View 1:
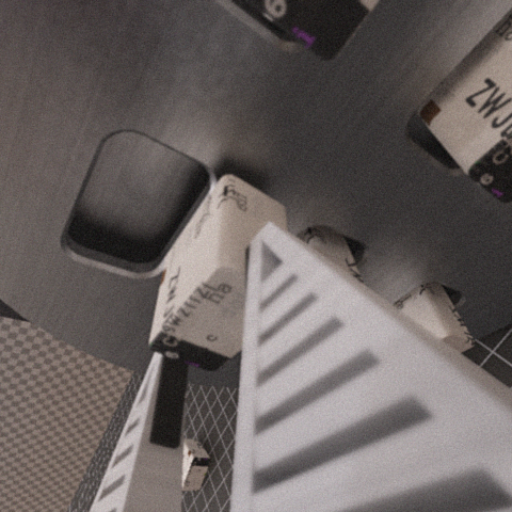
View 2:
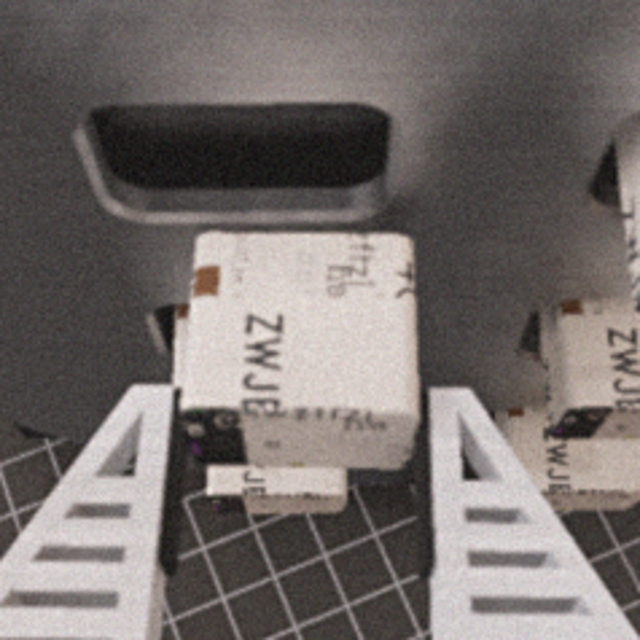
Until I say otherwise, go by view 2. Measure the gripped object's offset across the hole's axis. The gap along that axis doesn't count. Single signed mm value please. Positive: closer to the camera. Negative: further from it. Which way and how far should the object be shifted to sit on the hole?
16

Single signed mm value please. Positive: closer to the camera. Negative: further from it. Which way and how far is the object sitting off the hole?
-16

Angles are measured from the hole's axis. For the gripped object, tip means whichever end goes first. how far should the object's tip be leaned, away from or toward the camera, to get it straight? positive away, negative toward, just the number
-9°

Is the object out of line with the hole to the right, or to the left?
right

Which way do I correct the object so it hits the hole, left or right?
left

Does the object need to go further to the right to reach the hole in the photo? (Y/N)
N

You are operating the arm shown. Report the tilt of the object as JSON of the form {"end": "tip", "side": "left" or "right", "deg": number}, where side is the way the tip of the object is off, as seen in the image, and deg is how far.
{"end": "tip", "side": "right", "deg": 2}
